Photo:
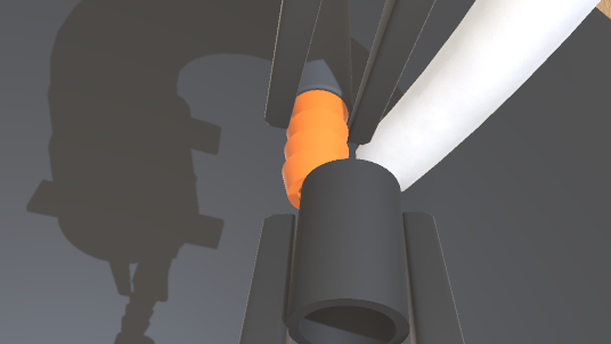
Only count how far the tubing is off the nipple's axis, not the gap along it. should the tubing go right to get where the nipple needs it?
no
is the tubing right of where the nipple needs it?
yes
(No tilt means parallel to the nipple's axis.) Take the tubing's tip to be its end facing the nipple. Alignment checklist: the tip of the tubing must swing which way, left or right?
left
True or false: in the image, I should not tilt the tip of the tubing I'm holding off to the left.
False
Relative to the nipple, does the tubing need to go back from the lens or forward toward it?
Back from the lens, 7 mm.
